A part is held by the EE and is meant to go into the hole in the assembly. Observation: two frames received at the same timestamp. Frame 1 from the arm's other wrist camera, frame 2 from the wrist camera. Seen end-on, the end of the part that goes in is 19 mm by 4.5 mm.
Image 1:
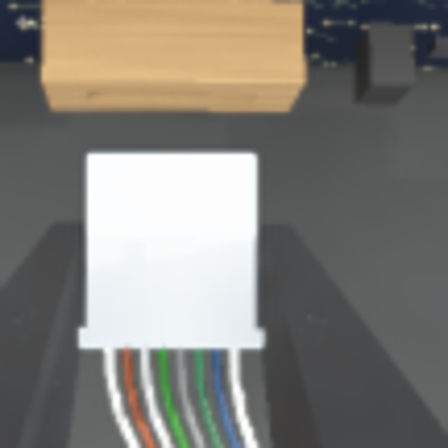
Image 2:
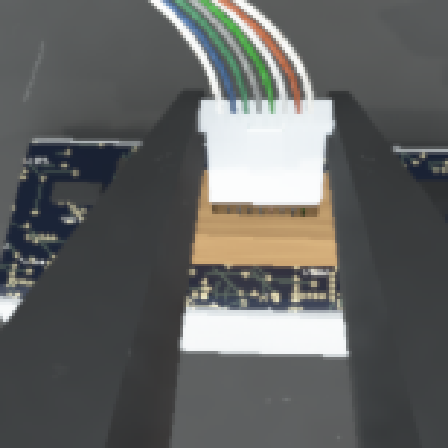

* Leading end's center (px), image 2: (265, 193)
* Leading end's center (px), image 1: (171, 156)
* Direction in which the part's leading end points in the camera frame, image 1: [0.00, -0.99, 0.10]
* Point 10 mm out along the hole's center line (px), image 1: (171, 180)
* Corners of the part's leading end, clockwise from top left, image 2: (212, 182), (319, 182), (320, 203), (211, 203)
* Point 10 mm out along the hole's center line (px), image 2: (265, 171)
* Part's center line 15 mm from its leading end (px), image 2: (265, 139)
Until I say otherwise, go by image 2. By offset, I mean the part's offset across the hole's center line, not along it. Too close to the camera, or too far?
Too close.
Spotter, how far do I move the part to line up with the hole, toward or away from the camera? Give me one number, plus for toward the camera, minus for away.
-3.1 mm
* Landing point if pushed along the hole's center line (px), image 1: (171, 90)
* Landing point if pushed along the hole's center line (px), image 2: (265, 217)
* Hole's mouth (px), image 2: (265, 203)
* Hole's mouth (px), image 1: (171, 96)
